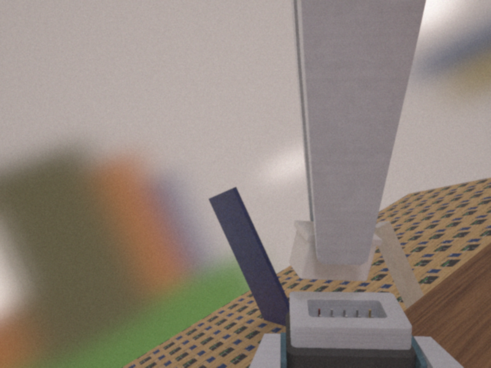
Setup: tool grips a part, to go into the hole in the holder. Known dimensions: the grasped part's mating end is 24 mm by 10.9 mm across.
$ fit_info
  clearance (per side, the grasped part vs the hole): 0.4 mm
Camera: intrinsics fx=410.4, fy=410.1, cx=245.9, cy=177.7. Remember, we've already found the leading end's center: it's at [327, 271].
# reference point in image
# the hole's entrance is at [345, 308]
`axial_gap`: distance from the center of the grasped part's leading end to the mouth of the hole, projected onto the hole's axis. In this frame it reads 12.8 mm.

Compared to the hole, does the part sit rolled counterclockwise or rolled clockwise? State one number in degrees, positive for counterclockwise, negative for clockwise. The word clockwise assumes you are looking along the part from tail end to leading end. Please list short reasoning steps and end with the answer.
Across its leading end, its midline runs from [293, 270] to [359, 273]
Matched to the hole, that would run from [291, 264] to [363, 279]
So it's rolled about 19° counterclockwise
So: +19
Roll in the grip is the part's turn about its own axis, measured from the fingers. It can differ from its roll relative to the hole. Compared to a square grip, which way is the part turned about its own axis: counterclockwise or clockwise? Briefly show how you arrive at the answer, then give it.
Across its leading end, its midline runs from [293, 270] to [359, 273]
Square in the fingers, that would run from [291, 264] to [363, 279]
So it's rolled about 20° counterclockwise
So: Counterclockwise
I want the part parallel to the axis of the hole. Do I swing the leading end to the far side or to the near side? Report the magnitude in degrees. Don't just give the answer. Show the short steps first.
If it were straight, the part would be seen about 66° from end-on
It's seen about 65° from end-on
Its tail end leans 66 - 65 = 1° to the near side, so its leading end points to the far side
So: 1° to the near side
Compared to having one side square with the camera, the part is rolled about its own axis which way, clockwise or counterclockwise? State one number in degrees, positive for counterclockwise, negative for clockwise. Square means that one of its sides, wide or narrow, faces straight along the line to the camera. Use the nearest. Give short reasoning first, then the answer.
Across its leading end, its midline runs from [293, 270] to [359, 273]
Square to the camera, that would run from [292, 261] to [364, 282]
So it's rolled about 31° counterclockwise
So: +31
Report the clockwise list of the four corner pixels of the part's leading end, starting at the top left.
[287, 262], [351, 265], [367, 281], [299, 279]
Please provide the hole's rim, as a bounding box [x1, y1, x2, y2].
[306, 299, 388, 318]
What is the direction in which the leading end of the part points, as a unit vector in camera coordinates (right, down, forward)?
[-0.18, 0.95, 0.26]
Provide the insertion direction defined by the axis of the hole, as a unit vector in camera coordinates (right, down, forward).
[0.03, 0.98, 0.19]
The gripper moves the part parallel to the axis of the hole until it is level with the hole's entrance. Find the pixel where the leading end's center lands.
[327, 307]
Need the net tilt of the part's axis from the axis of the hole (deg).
13
